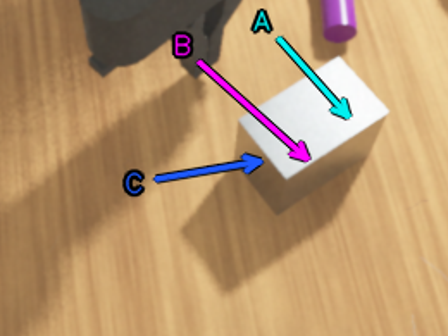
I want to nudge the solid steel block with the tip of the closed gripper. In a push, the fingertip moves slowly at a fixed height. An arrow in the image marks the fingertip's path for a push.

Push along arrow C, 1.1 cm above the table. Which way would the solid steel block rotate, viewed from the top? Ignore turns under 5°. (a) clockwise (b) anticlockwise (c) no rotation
c
